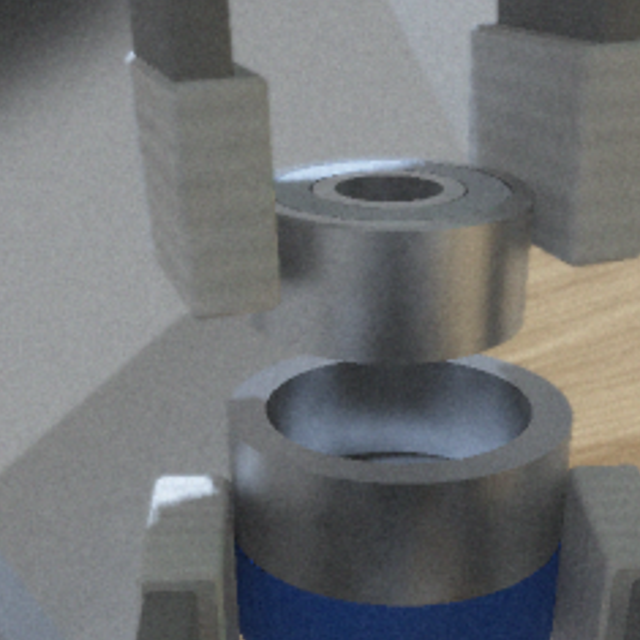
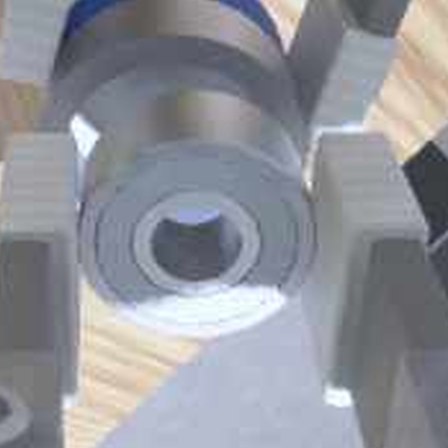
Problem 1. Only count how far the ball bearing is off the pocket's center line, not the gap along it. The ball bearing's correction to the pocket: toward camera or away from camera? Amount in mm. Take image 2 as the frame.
Away from camera, 2.0 mm.
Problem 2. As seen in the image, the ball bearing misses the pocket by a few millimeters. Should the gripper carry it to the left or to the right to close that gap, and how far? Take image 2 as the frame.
To the left, 2.4 mm
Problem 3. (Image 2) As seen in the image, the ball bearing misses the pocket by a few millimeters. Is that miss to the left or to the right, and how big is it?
To the right, 2.4 mm
